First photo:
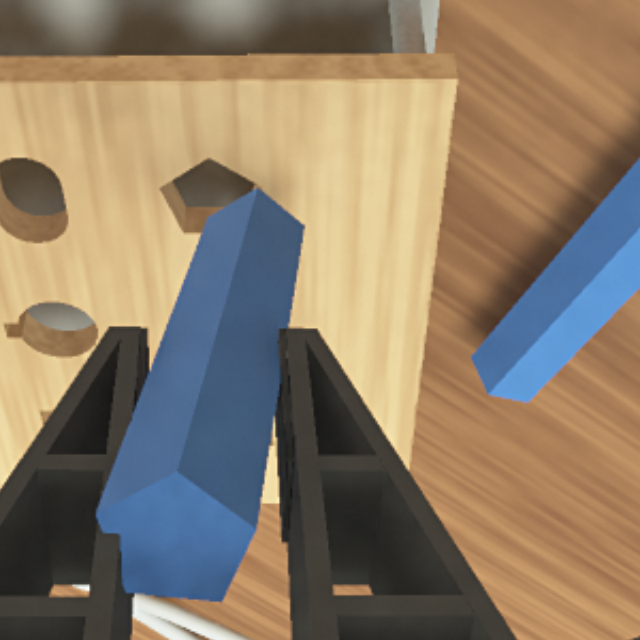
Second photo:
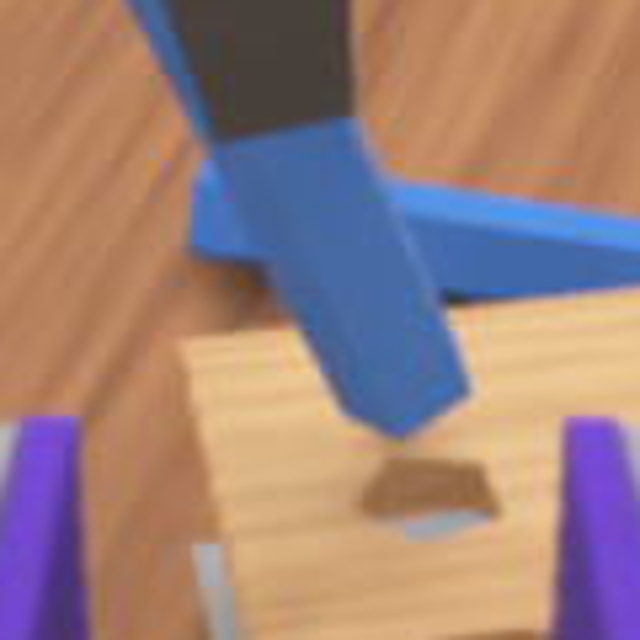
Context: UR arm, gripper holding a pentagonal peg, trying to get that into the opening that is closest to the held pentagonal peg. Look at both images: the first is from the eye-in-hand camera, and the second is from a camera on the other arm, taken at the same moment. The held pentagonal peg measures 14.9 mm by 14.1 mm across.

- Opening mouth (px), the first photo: [212, 201]
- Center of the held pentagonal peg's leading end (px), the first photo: [255, 236]
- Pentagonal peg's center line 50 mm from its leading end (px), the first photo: [215, 390]
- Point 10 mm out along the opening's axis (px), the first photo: [209, 244]
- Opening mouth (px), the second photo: [429, 496]
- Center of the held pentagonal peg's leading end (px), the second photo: [410, 390]
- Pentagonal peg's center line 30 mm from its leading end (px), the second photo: [305, 174]
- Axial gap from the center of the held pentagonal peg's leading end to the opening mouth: 0.90 cm
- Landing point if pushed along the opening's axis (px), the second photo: [410, 459]
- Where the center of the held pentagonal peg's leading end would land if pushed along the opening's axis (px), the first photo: [256, 198]
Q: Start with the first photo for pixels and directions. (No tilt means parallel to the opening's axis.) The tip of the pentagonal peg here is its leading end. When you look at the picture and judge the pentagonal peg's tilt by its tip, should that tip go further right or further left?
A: The tip should go further left.
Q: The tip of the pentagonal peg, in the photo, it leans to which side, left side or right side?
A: right
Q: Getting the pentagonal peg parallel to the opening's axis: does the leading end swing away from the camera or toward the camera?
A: Toward
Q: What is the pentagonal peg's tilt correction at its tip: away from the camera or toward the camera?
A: The tip needs 21° toward the camera.
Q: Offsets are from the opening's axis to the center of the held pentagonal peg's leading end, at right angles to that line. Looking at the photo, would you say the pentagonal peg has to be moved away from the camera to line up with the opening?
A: Yes
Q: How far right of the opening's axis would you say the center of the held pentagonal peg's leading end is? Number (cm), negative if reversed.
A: 0.70
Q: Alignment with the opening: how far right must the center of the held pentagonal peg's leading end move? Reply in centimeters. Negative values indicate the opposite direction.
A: -0.70
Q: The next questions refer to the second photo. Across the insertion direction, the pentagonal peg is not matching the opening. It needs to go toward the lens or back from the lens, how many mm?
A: Toward the lens, 6.8 mm.
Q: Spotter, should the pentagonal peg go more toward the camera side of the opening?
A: Yes
